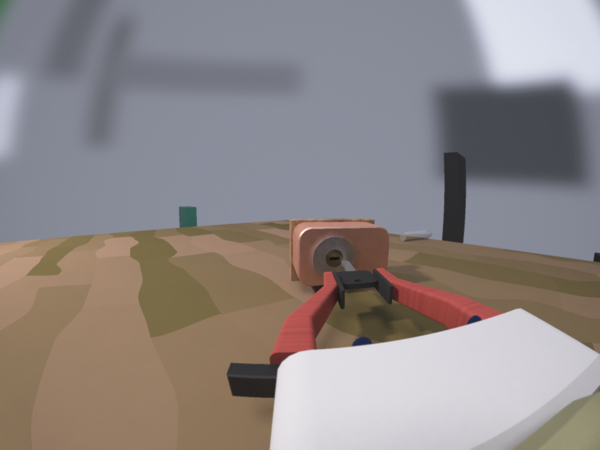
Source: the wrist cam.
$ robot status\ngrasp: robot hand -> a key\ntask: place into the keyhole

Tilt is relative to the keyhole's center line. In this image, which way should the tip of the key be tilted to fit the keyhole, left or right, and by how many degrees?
Left, 7 degrees
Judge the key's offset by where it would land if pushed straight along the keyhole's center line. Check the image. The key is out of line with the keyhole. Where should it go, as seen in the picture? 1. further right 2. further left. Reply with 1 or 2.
2
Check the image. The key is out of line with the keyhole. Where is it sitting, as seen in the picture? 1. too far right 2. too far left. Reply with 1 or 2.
1
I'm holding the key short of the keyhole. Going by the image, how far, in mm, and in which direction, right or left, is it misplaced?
6.4 mm, right
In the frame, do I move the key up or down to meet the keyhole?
up
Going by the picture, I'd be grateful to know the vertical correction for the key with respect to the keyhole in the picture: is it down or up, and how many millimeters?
Up, 2.4 mm
